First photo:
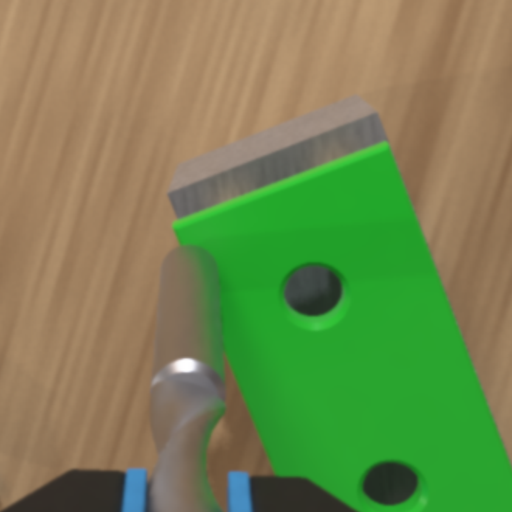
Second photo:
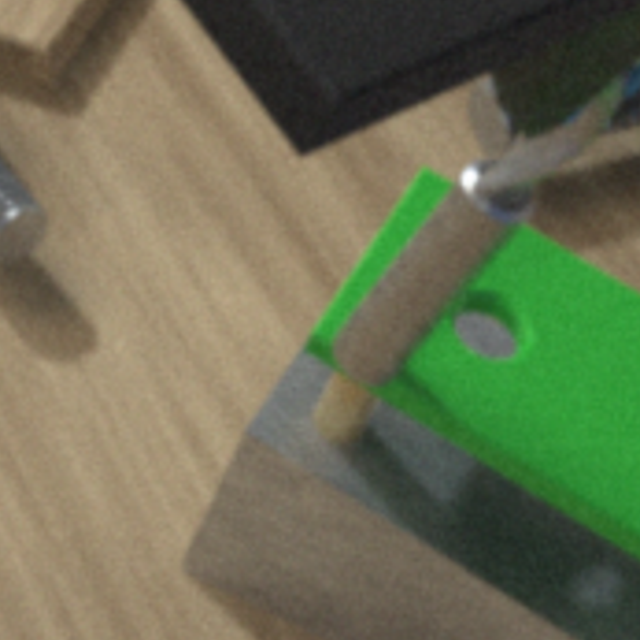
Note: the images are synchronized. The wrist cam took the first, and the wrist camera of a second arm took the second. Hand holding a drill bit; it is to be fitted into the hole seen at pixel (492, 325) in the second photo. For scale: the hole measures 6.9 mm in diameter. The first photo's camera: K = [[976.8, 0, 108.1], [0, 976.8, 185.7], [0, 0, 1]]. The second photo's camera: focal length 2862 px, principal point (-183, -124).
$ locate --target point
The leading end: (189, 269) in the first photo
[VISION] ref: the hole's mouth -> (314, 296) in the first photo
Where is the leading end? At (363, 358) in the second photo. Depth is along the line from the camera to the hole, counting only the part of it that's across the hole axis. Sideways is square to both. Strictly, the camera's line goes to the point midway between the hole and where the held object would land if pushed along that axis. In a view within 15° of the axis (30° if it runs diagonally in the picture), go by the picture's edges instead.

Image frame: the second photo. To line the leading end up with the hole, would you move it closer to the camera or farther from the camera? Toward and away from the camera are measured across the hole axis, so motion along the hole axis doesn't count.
Farther

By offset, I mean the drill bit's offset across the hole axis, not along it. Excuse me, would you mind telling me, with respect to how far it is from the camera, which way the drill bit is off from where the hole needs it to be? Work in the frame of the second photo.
Too near the camera

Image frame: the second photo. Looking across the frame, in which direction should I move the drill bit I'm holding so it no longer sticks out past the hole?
To the right.

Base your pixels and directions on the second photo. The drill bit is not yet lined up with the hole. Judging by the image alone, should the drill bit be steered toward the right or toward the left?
Toward the right

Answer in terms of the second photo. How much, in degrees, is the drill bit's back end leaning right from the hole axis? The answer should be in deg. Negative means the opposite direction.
7

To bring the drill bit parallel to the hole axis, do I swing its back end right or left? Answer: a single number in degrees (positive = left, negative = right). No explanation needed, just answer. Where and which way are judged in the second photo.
7
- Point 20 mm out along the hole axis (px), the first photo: (329, 359)
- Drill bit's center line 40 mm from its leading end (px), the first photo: (187, 469)
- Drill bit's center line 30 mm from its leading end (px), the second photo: (507, 180)
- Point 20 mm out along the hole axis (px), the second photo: (565, 194)
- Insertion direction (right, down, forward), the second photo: [-0.16, 0.69, 0.71]
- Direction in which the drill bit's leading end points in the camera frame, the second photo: [-0.27, 0.62, 0.74]
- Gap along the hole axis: 0.5 mm
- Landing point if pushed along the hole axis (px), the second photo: (361, 361)
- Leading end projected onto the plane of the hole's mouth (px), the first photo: (189, 268)
